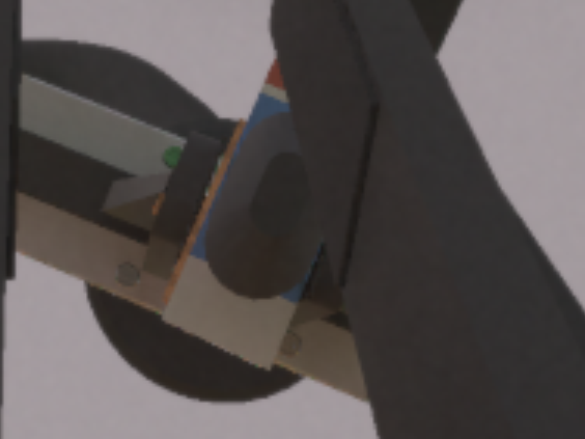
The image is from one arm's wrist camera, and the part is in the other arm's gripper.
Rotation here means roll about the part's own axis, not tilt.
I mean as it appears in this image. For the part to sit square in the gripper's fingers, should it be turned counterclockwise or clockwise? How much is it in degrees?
2° counterclockwise

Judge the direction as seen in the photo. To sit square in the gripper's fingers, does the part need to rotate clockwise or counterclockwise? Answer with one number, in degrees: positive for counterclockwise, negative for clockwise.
2
